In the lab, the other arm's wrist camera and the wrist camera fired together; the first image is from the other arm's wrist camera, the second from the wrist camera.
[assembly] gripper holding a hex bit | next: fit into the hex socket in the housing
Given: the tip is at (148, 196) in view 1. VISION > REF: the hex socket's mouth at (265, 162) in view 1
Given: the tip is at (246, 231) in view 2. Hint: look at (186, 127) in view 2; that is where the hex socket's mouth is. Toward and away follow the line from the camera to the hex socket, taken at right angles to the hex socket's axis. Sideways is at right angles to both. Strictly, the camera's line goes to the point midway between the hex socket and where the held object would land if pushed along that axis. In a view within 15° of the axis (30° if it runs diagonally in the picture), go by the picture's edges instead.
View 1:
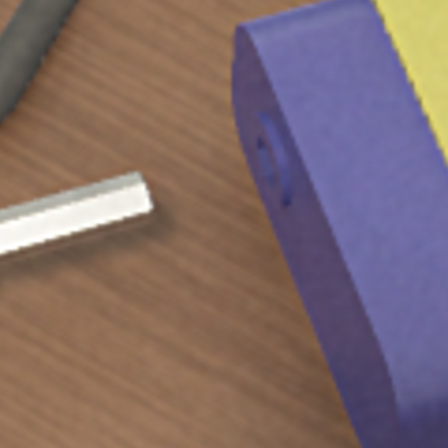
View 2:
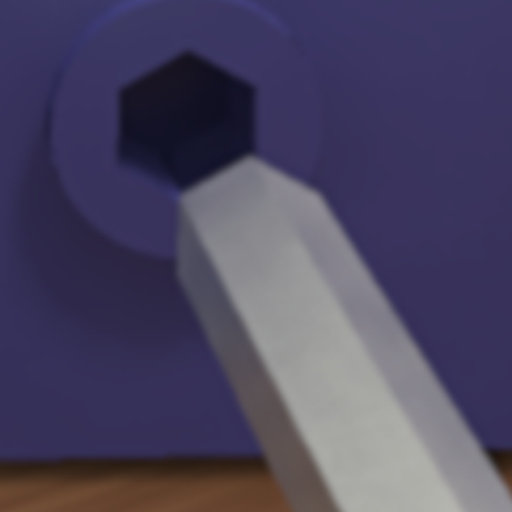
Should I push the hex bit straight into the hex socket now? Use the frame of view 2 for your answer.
Yes. It's lined up and straight, so slide it straight in.

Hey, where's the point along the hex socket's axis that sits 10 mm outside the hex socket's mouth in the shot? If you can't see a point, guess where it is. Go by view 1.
(215, 176)

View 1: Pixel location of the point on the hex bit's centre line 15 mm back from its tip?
(70, 218)

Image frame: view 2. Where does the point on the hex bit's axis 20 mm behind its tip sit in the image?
(306, 338)

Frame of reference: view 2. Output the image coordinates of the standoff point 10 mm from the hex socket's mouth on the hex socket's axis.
(211, 170)

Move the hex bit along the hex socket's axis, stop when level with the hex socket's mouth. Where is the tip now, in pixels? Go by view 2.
(187, 127)

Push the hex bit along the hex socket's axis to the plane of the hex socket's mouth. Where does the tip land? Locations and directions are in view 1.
(265, 162)

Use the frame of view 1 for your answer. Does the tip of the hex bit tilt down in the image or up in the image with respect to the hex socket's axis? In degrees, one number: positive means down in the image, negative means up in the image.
0
